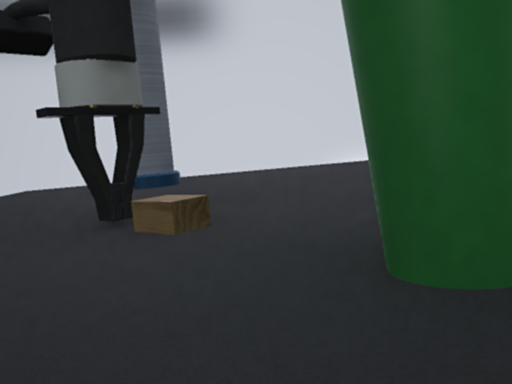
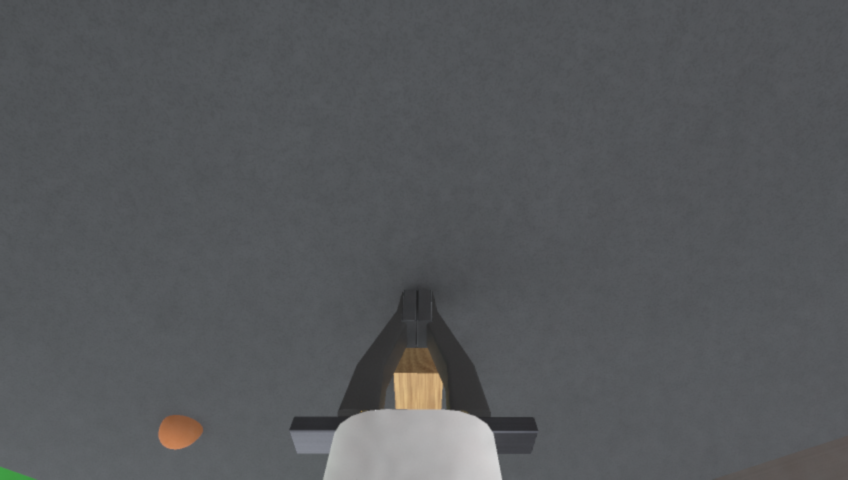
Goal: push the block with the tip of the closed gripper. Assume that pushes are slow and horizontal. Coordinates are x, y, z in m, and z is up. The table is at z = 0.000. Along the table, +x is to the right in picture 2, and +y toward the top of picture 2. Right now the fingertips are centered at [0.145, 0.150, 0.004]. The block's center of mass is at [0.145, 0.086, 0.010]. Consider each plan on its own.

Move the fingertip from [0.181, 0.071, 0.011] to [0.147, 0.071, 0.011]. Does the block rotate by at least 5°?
Yes.

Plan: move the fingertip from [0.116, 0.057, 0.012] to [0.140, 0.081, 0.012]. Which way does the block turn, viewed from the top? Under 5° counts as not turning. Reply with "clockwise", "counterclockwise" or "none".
counterclockwise

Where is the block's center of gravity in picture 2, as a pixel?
[418, 380]

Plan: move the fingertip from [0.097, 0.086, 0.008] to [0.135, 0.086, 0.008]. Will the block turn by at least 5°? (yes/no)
no

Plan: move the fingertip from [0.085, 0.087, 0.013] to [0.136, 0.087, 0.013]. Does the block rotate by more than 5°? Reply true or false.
false

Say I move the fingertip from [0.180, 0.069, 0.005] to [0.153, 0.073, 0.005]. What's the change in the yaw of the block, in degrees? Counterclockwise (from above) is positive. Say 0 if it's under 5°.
-27
